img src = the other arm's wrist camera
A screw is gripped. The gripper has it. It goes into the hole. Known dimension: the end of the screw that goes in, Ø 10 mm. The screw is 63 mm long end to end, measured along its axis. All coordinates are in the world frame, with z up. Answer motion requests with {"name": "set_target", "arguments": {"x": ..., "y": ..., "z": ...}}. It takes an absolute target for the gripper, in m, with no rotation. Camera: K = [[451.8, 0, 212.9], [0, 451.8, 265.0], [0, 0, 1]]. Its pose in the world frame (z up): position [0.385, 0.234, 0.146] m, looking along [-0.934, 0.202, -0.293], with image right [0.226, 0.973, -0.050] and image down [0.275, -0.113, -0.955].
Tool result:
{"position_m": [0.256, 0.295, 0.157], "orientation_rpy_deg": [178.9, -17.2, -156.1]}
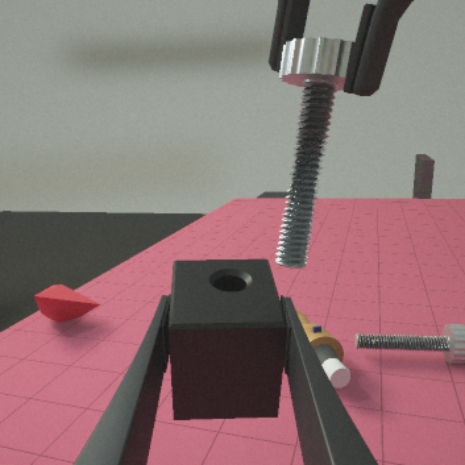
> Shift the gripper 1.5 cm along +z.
{"name": "set_target", "arguments": {"x": 0.256, "y": 0.295, "z": 0.172}}
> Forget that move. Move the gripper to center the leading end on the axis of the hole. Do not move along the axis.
{"name": "set_target", "arguments": {"x": 0.243, "y": 0.280, "z": 0.160}}
